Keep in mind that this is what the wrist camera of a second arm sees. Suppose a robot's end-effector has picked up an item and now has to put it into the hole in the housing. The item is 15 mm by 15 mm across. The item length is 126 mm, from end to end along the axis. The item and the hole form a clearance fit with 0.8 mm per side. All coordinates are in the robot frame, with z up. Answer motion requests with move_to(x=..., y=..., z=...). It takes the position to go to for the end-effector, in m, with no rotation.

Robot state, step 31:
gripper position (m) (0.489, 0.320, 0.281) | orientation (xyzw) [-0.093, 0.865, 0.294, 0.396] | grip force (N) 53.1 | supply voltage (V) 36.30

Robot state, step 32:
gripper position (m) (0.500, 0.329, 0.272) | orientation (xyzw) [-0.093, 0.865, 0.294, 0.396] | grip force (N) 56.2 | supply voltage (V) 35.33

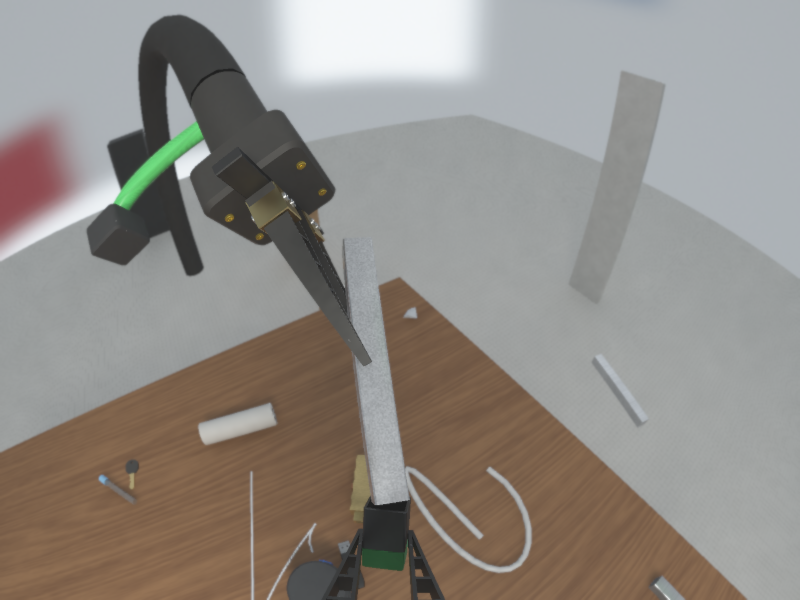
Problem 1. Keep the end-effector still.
move_to(x=0.500, y=0.329, z=0.272)
